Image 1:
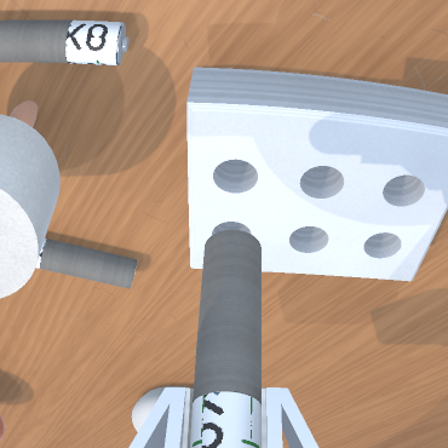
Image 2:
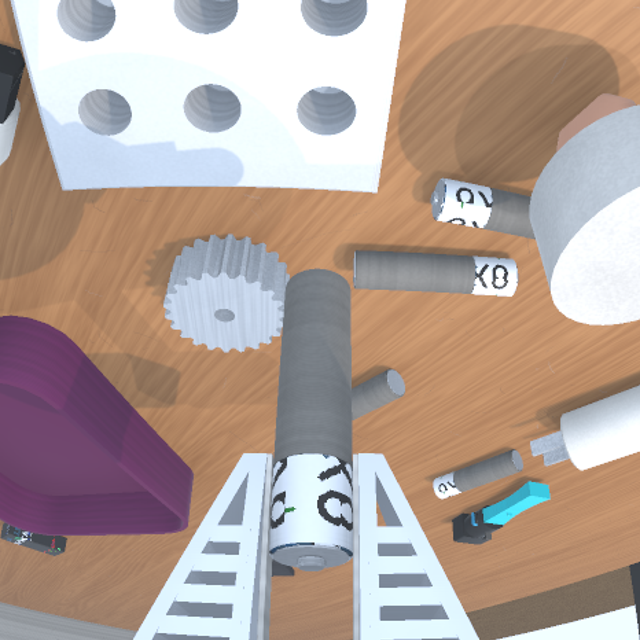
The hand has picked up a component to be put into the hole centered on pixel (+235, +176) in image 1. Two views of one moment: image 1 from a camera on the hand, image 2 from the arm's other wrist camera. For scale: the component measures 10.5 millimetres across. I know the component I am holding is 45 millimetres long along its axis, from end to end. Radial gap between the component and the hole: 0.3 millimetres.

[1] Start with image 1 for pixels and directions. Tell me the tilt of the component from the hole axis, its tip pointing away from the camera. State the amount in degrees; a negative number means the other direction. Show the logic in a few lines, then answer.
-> If it were straight, the component would be seen about 48° from end-on
It's seen about 48° from end-on
Its back end leans 48 - 48 = 0°
=> 0
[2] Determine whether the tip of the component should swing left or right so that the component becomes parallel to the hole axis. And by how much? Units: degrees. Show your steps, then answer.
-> Tip at (233, 247)
30 mm back along its center line: (227, 394)
If it were straight, that would be at (228, 394)
The difference has a component of 1.0 px left
At about 6.5 px/mm, that's 1.0 / 6.5 = 0.2 mm
Its back end leans asin(0.2 / 30) = 0° that way
=> 0°
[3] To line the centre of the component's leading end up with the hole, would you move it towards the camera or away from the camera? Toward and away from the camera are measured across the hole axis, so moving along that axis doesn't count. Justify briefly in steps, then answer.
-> Image 1: tip at (233, 247), hole at (235, 176)
Image 2: tip at (318, 289), hole at (326, 111)
Let g be the gap along the axis, d the offset away from image 1's camera, and s the offset to the right in image 1
s ≈ 0.1 mm
In image 1 it looks 13.1 mm out along the axis: 0.65 g + 0.76 d = 13.1
In image 2 it looks 28.5 mm out along the axis: 0.51 g - 0.86 d = 28.5
Solving: g = 34.8 mm, d = -12.5 mm
=> Away
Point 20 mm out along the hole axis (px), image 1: (233, 235)
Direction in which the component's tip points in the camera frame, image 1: [0.01, -0.87, 0.50]
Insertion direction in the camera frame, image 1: [0.00, -0.87, 0.50]
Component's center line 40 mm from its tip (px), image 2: (311, 528)
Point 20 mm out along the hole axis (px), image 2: (323, 173)
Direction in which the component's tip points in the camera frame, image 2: [-0.01, -0.87, 0.50]
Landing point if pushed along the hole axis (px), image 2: (323, 163)
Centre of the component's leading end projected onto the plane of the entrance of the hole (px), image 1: (237, 136)
